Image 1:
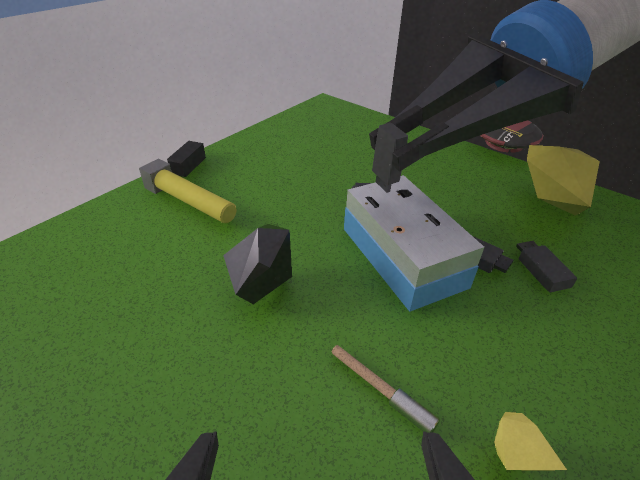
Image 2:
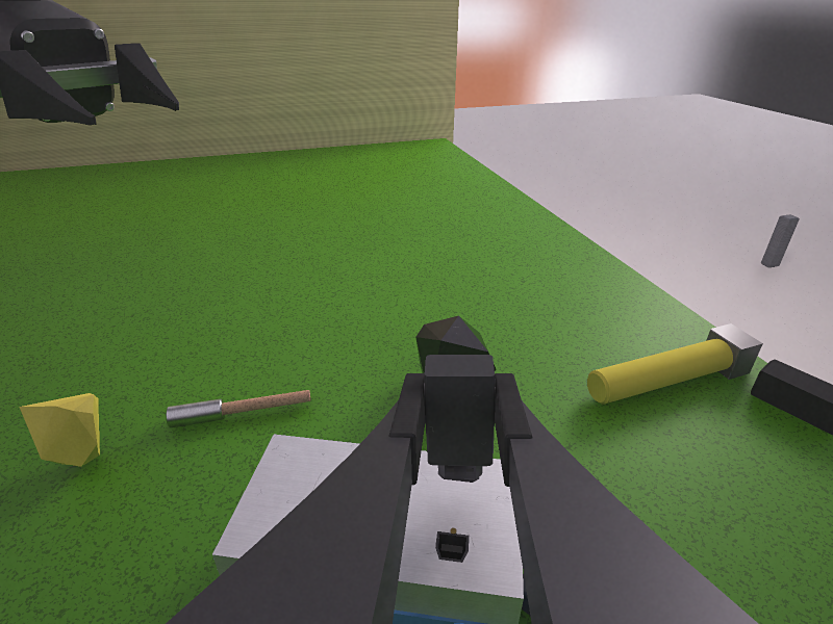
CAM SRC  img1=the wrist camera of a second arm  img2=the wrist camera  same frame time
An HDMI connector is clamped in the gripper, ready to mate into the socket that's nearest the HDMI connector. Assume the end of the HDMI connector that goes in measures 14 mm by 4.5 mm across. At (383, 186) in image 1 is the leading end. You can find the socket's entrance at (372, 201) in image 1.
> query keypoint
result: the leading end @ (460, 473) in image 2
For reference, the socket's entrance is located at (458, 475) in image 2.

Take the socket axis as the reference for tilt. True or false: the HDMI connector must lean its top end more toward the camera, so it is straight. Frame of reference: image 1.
False
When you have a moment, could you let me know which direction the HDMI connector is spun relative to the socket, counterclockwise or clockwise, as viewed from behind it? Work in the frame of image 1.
Counterclockwise
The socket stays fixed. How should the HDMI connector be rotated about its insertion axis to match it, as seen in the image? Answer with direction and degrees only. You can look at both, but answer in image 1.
clockwise 4 degrees
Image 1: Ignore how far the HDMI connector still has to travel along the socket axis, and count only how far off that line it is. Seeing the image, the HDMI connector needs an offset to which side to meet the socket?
The left
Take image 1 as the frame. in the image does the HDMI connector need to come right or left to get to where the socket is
left
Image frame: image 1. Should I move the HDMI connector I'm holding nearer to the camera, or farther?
I should move it nearer.
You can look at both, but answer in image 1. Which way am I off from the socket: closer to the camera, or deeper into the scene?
Deeper into the scene.
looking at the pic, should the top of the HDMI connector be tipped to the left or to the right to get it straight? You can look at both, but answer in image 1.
left
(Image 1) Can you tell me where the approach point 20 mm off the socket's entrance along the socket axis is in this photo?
(375, 177)
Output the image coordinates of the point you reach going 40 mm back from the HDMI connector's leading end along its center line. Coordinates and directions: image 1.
(392, 135)
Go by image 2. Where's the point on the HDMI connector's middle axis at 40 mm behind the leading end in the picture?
(459, 375)
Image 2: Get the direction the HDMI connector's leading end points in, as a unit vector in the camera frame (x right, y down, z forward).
[0.05, 0.85, 0.52]
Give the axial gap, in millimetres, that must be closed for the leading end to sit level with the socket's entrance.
10.2 mm
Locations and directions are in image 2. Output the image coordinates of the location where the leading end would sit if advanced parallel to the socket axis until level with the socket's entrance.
(458, 494)
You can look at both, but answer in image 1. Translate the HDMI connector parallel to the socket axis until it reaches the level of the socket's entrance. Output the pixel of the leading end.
(381, 198)
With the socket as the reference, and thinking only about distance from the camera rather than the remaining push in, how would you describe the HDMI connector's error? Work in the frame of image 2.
Closer to the camera than the target
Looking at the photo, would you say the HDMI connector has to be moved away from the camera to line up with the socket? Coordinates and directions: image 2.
Yes
